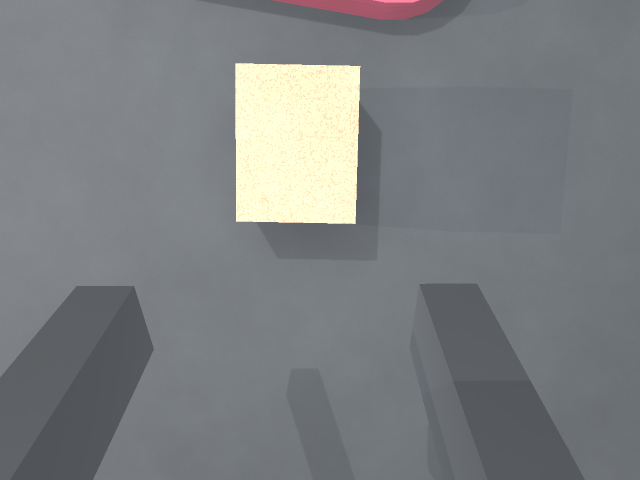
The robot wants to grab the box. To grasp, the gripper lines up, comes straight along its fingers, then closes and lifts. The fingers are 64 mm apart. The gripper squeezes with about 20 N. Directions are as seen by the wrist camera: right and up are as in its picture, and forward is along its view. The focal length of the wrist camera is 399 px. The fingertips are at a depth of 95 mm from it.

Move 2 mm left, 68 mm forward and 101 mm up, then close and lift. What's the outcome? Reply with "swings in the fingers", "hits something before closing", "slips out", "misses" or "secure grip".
misses
